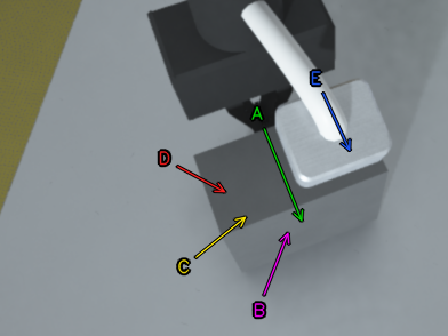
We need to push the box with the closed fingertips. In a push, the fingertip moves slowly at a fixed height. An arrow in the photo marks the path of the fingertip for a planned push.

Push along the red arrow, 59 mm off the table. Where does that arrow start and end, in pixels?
From (177, 166) to (224, 191)

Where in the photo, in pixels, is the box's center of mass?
(294, 190)

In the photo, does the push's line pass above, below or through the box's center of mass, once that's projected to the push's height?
Below it

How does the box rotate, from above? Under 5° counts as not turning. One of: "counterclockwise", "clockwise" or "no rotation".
counterclockwise
